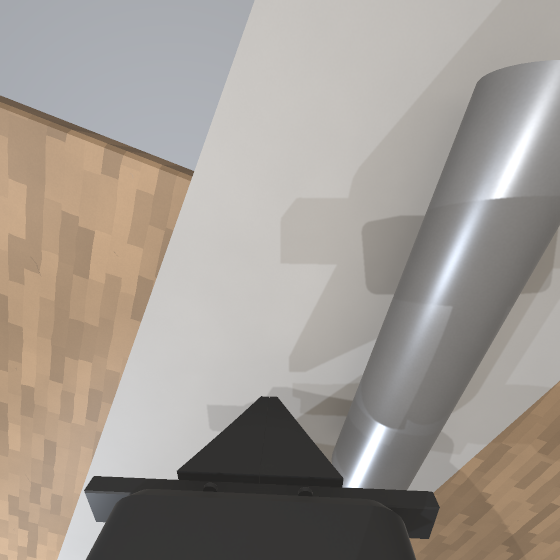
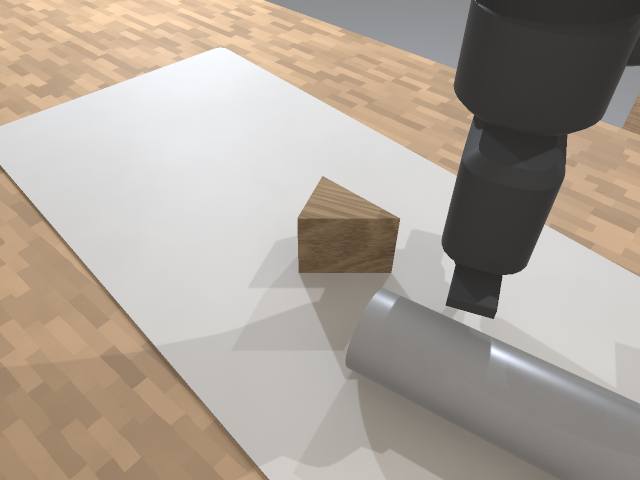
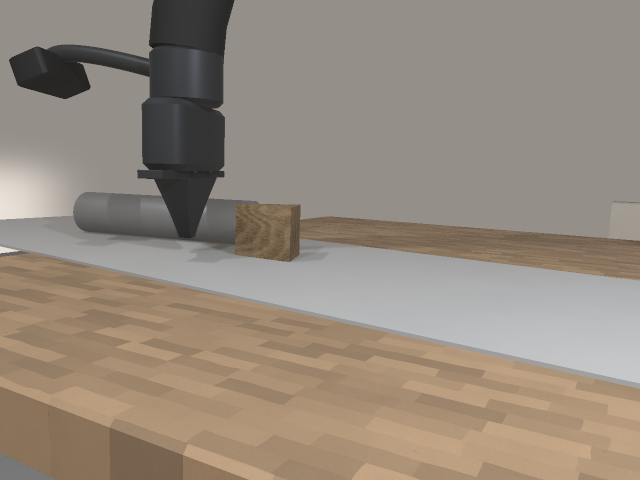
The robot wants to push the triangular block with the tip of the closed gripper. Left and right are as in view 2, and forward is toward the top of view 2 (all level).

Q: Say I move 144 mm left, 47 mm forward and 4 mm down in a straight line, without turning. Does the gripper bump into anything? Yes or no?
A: Yes
